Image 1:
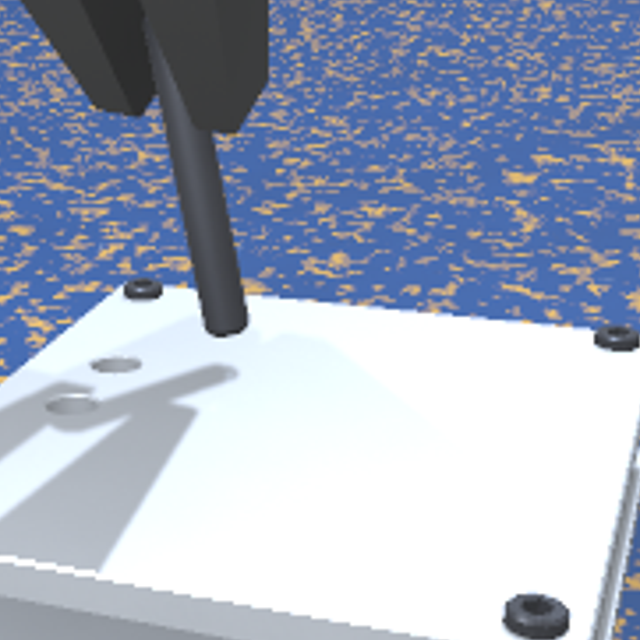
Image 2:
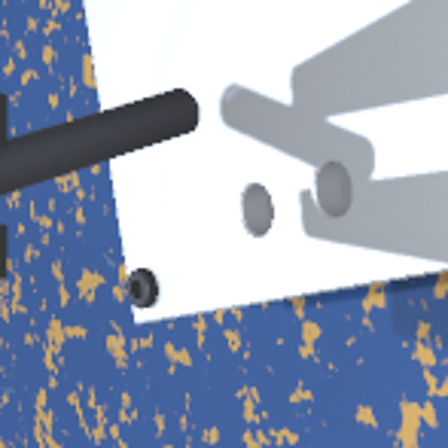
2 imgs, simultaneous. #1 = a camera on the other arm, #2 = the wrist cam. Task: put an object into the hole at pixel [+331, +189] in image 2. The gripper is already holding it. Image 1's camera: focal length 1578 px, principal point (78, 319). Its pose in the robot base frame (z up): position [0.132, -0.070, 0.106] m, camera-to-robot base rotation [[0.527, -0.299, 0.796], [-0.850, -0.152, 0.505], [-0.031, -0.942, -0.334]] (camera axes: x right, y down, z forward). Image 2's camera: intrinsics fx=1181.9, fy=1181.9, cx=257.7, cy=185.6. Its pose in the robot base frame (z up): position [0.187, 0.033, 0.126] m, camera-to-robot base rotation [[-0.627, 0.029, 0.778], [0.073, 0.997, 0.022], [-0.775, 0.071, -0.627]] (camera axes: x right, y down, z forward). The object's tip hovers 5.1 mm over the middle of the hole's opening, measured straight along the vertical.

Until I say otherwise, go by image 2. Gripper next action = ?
Swing the object's tail end 12.6° toward the top of the picture, pivoting on its tip. Shift the object 12 mm toward the bottom of the picture and 23 mm nearer to the camera. Then slide it straight in.

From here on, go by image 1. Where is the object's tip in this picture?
(228, 332)

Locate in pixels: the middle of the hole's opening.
(71, 403)

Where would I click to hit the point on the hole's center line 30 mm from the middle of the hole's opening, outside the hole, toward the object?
(64, 192)

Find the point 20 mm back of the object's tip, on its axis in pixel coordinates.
(201, 197)

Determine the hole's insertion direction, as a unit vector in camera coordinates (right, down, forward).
[0.03, 0.94, 0.33]

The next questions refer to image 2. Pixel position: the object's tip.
(190, 108)

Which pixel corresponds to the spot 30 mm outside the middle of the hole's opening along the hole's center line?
(136, 208)

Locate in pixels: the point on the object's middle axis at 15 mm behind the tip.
(102, 136)

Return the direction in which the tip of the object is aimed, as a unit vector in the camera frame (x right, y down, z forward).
[0.75, -0.29, 0.60]

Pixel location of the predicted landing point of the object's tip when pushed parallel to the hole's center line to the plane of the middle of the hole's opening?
(218, 107)

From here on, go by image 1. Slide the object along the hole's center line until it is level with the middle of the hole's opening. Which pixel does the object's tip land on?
(228, 365)

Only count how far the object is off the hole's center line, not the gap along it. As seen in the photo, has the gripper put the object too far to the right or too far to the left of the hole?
It has put it too far to the right.
